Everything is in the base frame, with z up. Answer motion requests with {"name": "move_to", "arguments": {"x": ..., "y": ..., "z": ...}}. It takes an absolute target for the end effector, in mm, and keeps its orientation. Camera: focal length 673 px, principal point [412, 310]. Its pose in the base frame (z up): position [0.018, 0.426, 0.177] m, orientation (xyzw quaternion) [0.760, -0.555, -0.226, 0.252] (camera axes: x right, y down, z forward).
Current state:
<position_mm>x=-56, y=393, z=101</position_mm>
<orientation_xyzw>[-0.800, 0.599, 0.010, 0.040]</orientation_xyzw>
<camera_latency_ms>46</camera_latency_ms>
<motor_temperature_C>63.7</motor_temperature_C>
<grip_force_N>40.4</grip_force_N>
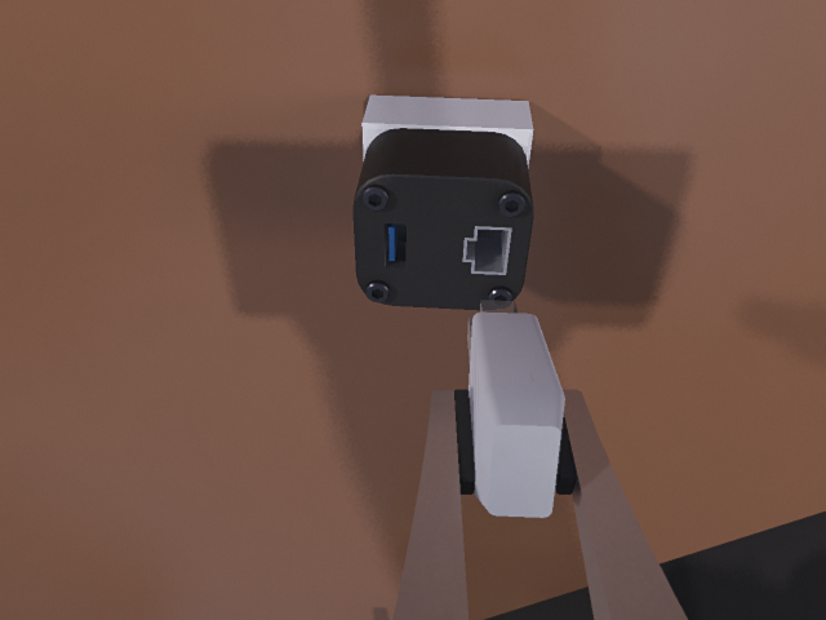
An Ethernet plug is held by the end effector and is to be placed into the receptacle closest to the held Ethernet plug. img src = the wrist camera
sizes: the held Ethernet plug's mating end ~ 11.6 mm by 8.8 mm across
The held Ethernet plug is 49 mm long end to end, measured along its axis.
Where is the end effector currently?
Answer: x=-56, y=393, z=101

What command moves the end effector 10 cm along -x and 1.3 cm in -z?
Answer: {"name": "move_to", "arguments": {"x": -156, "y": 393, "z": 88}}

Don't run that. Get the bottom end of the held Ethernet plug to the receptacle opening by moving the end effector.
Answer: {"name": "move_to", "arguments": {"x": -59, "y": 392, "z": 70}}
